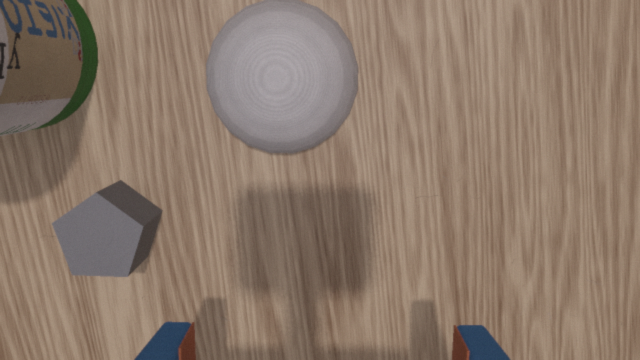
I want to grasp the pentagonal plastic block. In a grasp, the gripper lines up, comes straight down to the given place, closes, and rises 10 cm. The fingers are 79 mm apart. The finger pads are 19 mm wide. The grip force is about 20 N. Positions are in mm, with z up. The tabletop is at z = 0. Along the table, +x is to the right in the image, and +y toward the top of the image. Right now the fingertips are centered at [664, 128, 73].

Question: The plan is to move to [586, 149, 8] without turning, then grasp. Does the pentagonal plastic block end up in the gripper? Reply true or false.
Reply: true
